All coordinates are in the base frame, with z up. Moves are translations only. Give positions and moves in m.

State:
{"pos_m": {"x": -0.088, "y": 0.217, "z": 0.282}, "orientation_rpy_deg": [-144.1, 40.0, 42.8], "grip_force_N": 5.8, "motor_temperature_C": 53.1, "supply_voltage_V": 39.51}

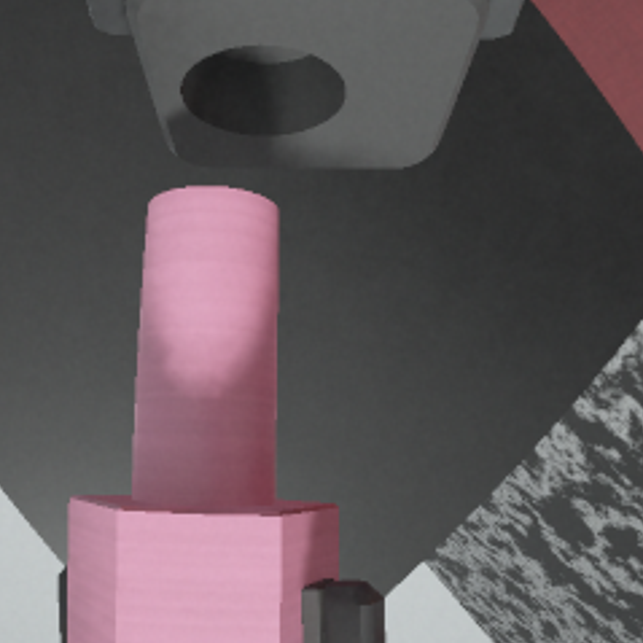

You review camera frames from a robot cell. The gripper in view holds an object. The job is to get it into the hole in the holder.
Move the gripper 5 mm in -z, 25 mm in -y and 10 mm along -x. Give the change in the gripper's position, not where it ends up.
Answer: {"x": -0.010, "y": -0.025, "z": -0.005}
